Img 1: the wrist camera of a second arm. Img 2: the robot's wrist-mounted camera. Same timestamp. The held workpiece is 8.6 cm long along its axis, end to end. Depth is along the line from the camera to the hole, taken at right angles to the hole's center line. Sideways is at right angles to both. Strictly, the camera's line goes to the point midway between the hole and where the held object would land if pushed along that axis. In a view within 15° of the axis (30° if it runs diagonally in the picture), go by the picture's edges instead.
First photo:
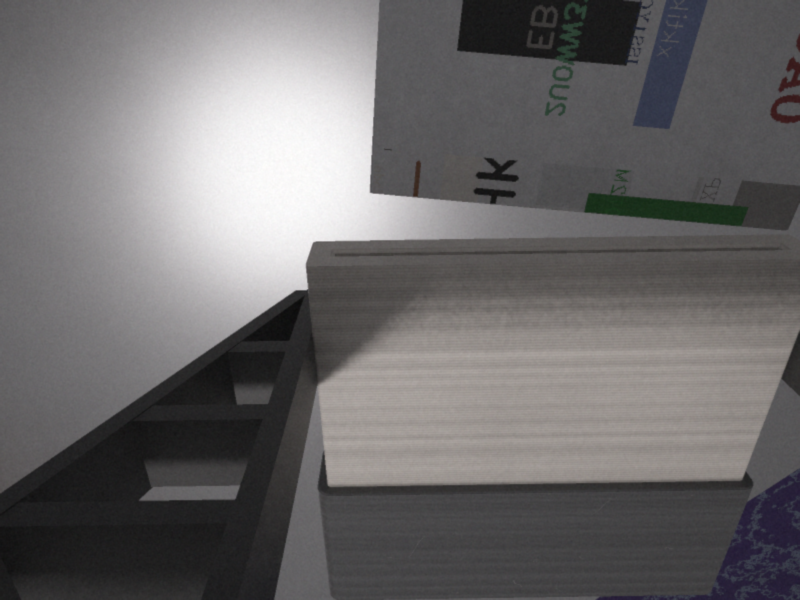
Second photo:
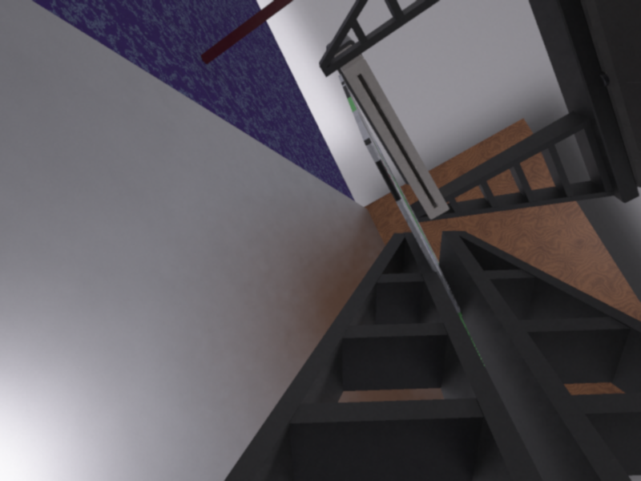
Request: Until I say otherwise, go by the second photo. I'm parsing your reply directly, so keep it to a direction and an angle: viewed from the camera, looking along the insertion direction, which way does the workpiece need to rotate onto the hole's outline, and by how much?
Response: counterclockwise 3°
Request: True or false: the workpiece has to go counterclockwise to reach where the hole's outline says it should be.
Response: True.
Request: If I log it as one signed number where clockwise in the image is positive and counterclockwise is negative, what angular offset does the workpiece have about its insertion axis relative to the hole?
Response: 3°
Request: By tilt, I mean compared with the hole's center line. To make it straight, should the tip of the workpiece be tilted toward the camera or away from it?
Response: The tip should be tilted 5° toward the camera.
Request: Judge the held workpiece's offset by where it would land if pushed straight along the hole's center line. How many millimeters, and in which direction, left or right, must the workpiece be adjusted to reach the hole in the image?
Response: 6.5 mm, right
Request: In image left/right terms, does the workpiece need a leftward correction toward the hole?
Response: No
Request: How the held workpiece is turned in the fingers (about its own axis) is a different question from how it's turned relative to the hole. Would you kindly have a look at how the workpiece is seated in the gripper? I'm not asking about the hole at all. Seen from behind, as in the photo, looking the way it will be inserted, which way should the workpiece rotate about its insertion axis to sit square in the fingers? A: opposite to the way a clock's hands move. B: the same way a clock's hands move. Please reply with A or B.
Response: B
